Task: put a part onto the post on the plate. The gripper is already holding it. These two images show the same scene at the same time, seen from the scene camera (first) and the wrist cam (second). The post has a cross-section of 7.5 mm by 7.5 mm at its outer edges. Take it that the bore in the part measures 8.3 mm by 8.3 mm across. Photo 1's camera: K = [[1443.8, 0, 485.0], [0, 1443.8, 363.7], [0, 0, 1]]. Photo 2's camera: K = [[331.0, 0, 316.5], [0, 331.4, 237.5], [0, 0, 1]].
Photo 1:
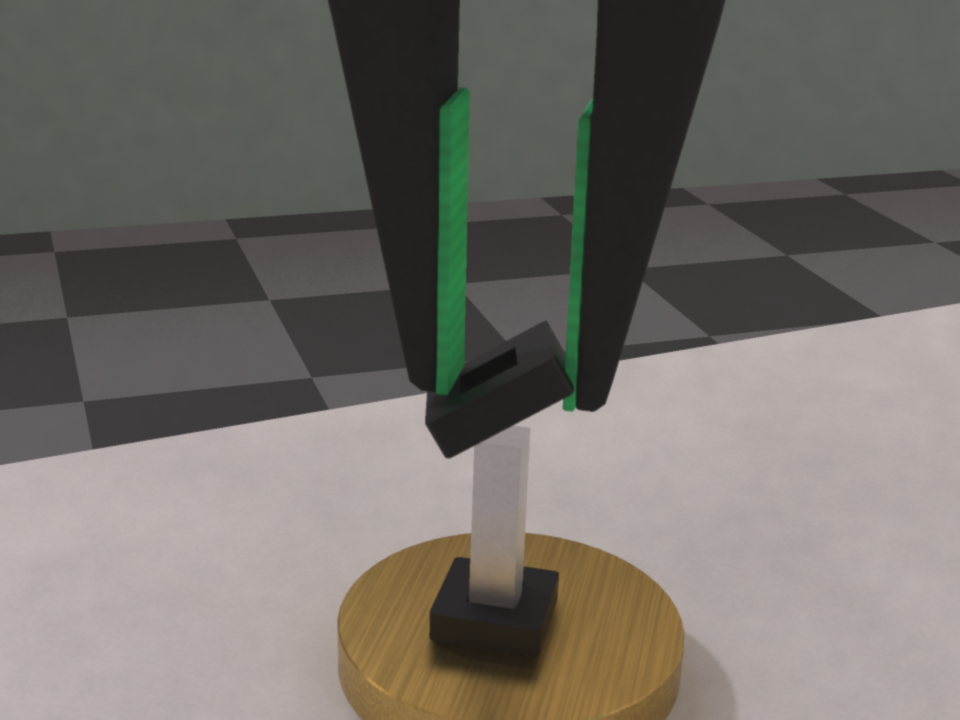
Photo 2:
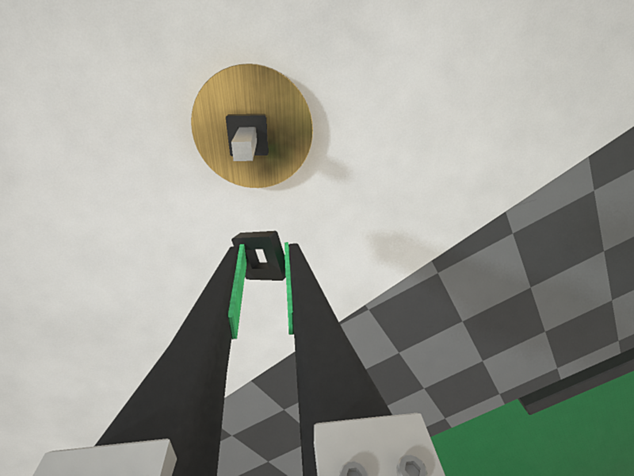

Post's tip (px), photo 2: x=242, y=151
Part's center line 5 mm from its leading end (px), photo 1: x=489, y=373
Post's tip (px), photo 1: x=502, y=434
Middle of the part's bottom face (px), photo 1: x=508, y=405
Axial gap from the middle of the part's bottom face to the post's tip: 21.6 mm

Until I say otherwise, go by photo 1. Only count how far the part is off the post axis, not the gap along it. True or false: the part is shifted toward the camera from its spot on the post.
True

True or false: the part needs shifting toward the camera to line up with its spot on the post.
False

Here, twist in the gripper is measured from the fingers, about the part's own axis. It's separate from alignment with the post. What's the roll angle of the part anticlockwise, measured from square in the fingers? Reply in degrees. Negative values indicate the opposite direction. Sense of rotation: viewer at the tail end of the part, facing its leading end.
16
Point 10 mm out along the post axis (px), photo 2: x=239, y=158

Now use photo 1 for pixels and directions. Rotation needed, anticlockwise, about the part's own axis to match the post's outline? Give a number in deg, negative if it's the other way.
-15
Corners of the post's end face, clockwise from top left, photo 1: x=484, y=421, x=530, y=427, x=521, y=448, x=474, y=441
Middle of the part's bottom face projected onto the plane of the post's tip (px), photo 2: x=266, y=227
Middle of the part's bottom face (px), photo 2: x=264, y=252
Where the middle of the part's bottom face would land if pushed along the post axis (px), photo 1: x=501, y=548

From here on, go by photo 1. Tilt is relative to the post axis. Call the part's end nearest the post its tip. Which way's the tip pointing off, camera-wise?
Toward the camera.

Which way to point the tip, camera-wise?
Away from the camera.

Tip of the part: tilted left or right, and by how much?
Right by 31°

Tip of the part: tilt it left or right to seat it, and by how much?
Left by 31°
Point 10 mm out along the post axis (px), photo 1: x=505, y=377

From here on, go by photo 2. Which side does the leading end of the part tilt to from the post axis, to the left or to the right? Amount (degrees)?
30° right

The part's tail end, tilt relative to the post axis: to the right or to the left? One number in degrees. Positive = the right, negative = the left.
-30
